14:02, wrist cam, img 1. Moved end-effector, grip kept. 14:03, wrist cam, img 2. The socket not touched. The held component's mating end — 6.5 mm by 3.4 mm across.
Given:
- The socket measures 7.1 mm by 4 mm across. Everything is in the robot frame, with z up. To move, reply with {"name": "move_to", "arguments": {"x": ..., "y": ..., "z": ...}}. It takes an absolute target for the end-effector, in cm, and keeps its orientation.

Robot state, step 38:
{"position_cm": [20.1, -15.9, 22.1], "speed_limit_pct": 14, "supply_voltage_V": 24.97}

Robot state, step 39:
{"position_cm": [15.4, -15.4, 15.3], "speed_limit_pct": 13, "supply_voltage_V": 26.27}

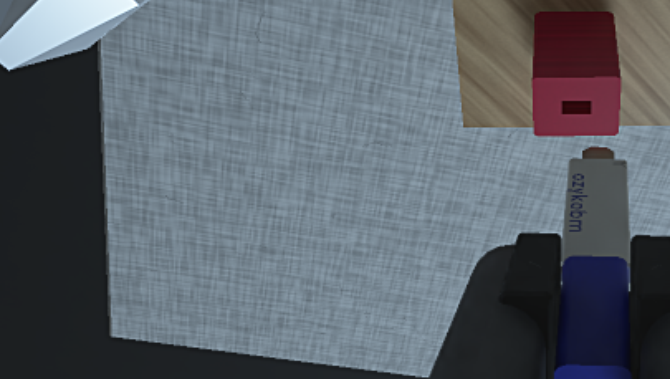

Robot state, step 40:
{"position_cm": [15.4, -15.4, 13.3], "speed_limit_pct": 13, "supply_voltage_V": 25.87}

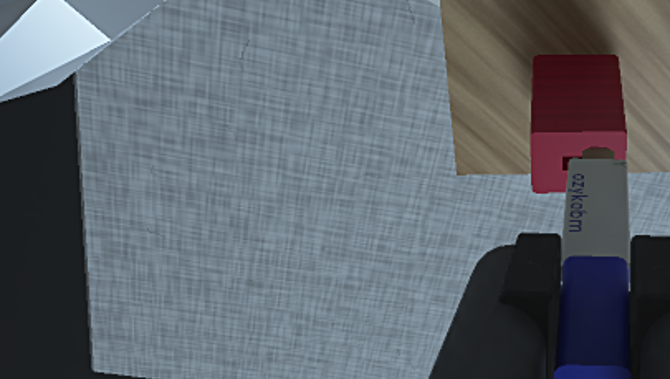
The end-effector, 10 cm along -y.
{"name": "move_to", "arguments": {"x": 15.4, "y": -25.4, "z": 13.3}}
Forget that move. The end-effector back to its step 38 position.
{"name": "move_to", "arguments": {"x": 20.1, "y": -15.9, "z": 22.1}}
